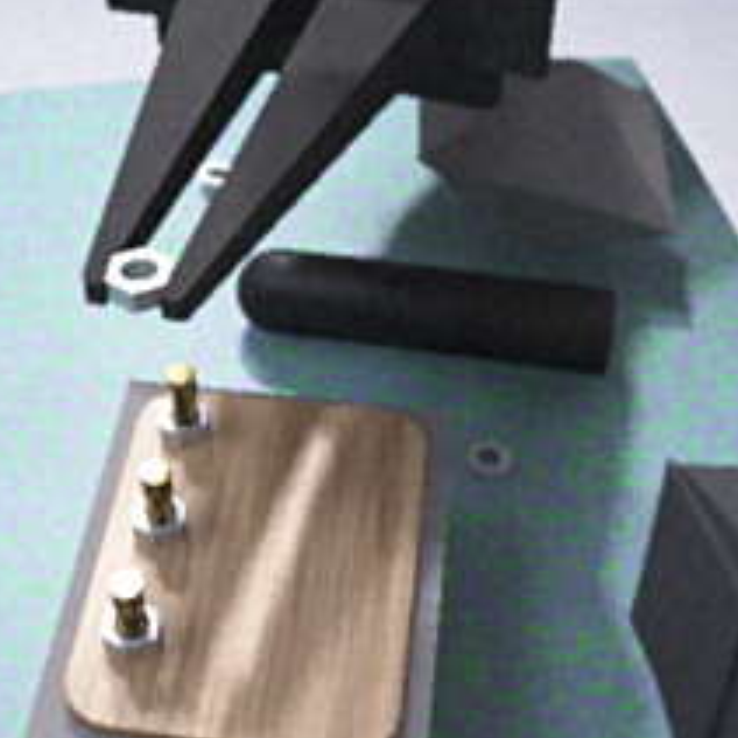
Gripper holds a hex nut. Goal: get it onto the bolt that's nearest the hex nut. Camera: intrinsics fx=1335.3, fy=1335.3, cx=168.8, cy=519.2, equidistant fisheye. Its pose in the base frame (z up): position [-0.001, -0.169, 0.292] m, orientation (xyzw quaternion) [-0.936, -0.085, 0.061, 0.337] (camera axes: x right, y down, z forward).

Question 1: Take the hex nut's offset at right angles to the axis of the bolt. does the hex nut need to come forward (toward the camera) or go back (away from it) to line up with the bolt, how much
forward, 5 mm

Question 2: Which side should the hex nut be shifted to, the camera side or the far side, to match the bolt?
The camera side, 5 mm.

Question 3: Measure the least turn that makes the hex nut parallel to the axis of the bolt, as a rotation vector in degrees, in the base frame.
[0, 0, 0]

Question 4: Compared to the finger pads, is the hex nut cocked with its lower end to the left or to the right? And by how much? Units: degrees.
Hard to tell from this view: somewhere between 7.0° left and 22.0° right. A closer look or another angle would help.

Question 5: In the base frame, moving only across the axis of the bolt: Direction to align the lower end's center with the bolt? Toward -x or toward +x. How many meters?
0.001 m +x

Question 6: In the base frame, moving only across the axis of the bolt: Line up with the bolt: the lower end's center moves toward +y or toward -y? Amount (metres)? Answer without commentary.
0.005 m -y

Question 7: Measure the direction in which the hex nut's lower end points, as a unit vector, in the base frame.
[0.00, 0.00, -1.00]

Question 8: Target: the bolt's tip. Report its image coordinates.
(155, 470)

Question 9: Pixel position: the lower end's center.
(141, 293)

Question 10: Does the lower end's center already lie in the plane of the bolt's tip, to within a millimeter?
no

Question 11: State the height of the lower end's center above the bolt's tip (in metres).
0.039

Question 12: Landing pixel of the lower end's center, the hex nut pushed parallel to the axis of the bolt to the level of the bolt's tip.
(156, 452)

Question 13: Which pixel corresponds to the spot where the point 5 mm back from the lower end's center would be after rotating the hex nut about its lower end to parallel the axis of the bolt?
(139, 270)

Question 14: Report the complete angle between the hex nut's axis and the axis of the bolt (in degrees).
0.0
